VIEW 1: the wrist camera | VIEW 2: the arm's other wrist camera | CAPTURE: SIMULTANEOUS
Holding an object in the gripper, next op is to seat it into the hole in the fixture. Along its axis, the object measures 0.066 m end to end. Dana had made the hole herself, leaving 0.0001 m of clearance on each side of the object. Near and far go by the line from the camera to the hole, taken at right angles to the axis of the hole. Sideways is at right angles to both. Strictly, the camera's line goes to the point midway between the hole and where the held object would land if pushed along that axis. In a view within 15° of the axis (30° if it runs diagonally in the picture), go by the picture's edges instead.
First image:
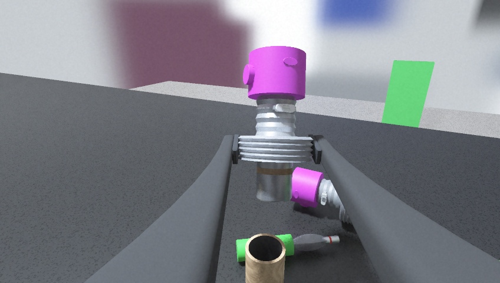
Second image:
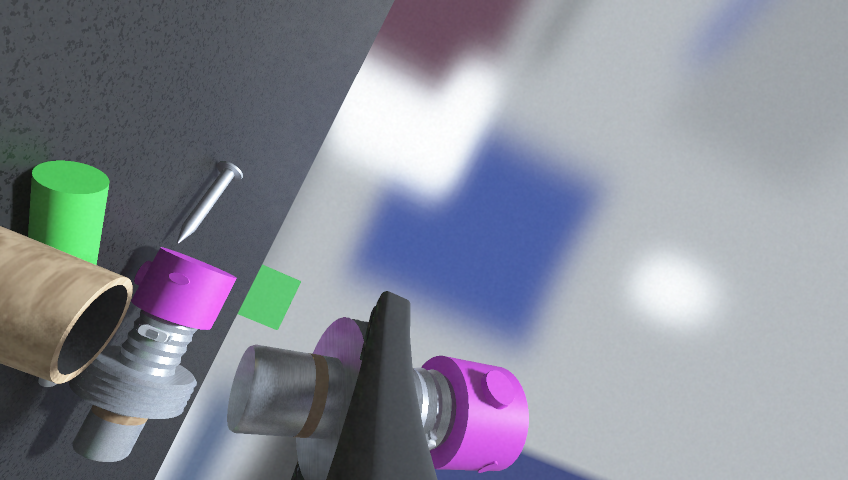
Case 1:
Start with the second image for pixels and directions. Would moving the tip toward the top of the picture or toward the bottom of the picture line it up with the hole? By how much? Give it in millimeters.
up, 0.4 mm
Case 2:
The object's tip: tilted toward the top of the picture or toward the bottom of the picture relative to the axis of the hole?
down
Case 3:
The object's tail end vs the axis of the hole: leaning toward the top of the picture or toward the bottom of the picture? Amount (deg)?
up, 13°
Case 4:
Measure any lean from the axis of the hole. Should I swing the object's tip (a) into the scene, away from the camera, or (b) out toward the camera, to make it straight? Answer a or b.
a
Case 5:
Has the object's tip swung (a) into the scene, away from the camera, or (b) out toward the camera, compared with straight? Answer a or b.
b
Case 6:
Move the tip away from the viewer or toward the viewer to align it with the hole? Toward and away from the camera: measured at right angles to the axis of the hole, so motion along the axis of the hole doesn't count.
toward
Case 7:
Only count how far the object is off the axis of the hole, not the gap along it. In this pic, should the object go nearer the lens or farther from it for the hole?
Nearer
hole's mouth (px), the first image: [265, 247]
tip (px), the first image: [273, 198]
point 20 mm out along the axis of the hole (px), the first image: [266, 214]
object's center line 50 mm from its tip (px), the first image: [276, 90]
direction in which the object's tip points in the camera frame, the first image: [-0.02, 1.00, 0.01]
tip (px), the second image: [240, 386]
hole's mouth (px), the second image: [95, 328]
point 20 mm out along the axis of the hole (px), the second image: [205, 371]
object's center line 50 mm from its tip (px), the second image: [445, 410]
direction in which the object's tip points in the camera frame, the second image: [-0.82, -0.29, -0.50]
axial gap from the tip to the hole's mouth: 26.5 mm
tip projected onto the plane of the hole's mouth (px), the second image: [103, 333]
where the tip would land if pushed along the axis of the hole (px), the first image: [272, 242]
